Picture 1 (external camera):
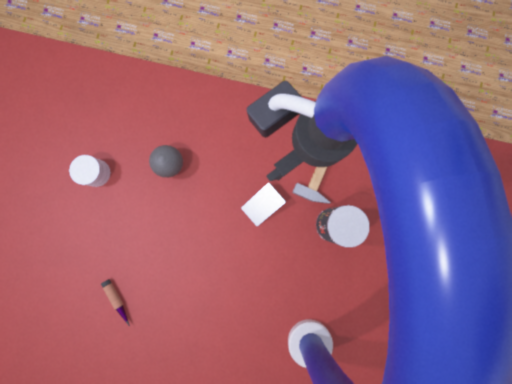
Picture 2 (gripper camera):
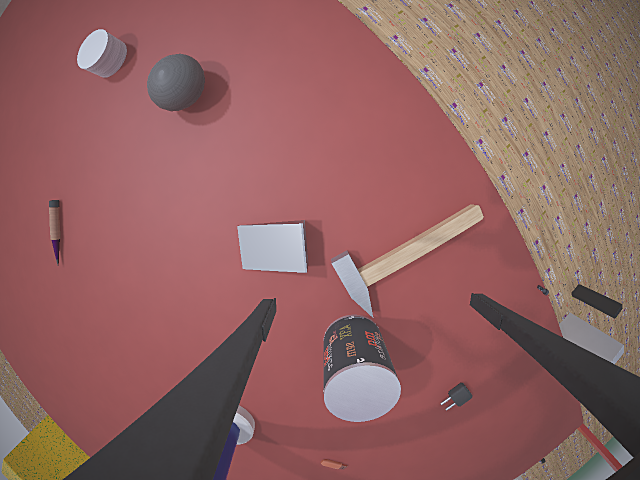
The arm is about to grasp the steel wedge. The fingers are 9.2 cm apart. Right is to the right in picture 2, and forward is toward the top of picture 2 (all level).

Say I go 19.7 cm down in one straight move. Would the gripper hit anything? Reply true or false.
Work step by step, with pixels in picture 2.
Path of the gripper's tip: [379, 304] to [345, 233]
Height above the table: 20.6 cm to 0.9 cm
After 17.3 cm, a finger hits the steel wedge at [302, 234].
Answer: true
